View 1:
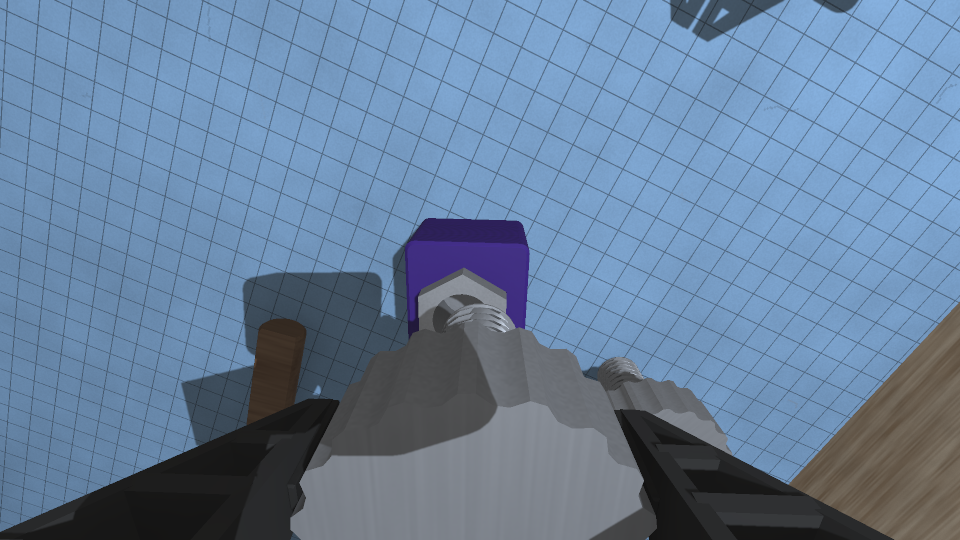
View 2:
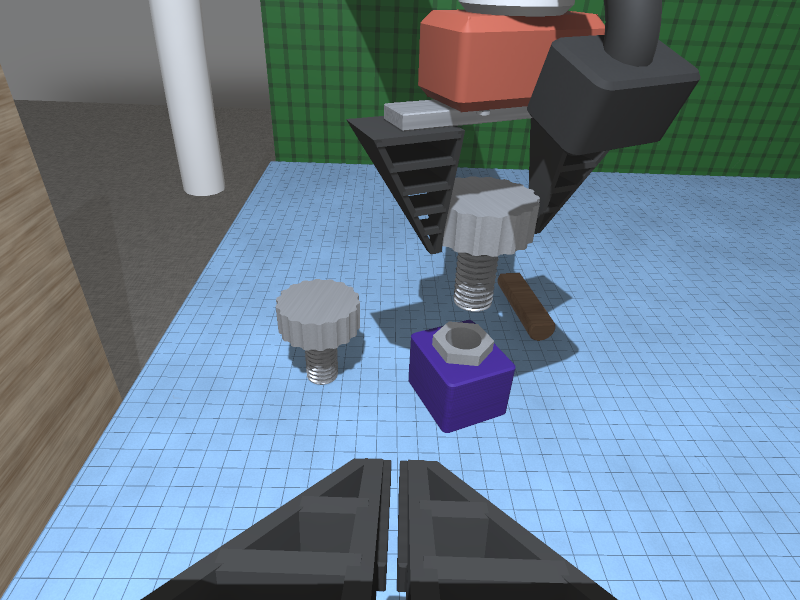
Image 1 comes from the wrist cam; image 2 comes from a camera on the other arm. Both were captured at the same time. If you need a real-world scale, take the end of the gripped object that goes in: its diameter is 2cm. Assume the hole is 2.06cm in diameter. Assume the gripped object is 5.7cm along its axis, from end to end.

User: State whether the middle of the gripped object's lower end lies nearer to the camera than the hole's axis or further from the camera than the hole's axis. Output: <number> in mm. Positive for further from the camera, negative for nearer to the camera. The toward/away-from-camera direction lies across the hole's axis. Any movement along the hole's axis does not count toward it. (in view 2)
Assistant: -15.2

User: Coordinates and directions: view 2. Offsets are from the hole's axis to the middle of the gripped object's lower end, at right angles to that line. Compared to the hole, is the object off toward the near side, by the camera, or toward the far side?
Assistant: Toward the near side, 15.2 mm.

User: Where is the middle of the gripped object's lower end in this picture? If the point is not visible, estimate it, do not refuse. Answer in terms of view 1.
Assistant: [479, 336]

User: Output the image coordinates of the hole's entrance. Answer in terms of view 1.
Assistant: [462, 321]

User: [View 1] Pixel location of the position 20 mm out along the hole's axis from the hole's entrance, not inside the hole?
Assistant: [457, 351]

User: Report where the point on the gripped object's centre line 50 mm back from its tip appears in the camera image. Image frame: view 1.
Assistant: [474, 502]

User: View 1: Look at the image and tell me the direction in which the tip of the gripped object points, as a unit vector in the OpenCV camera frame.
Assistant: [0.01, -0.34, 0.94]

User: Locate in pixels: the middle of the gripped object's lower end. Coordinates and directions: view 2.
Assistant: [472, 301]

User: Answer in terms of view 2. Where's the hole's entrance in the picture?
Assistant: [463, 338]

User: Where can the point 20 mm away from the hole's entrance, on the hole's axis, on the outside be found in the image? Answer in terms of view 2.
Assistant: [467, 309]

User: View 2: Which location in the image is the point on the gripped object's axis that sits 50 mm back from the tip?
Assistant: [483, 209]

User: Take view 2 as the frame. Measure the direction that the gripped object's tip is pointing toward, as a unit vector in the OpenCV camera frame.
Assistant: [-0.02, 0.83, 0.55]

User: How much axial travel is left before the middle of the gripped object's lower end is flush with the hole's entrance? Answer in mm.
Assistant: 35.2 mm

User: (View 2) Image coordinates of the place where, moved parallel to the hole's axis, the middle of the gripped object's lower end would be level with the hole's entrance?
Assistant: [464, 355]

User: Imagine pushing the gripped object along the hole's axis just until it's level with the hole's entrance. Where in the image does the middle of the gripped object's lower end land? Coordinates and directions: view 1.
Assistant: [483, 285]
